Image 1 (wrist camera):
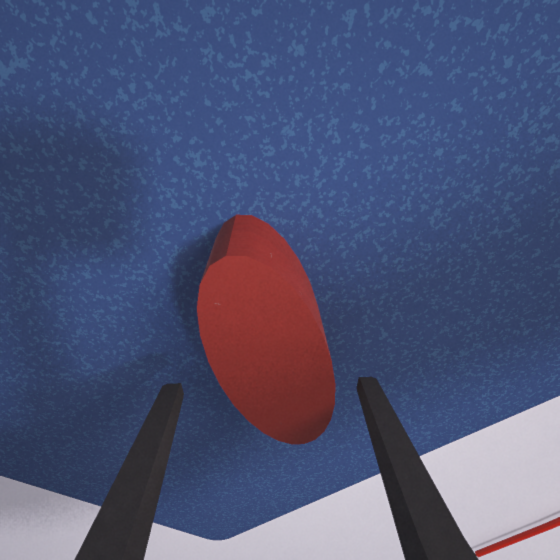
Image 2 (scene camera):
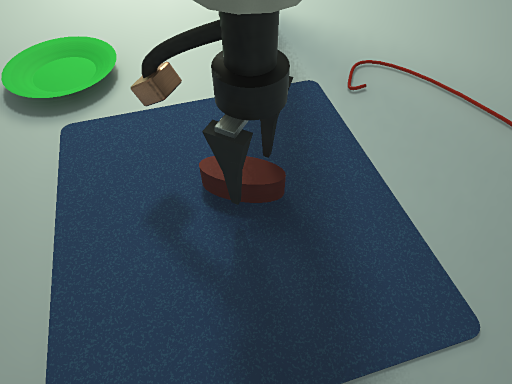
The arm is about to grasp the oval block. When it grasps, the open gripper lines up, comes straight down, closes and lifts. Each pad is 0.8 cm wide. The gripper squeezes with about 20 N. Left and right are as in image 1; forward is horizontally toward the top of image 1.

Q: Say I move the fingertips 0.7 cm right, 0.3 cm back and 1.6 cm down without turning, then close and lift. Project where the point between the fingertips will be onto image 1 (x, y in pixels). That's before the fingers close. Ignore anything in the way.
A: [286, 358]

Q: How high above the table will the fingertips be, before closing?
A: 1.0 cm

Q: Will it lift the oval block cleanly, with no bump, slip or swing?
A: Yes.

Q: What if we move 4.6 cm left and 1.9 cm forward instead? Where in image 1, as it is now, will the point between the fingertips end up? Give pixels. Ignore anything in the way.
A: [138, 353]

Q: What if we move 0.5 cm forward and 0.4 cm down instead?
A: [270, 367]

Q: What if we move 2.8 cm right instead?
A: [341, 382]

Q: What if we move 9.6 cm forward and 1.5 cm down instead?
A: [263, 92]

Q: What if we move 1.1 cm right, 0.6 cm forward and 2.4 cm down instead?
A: [295, 331]
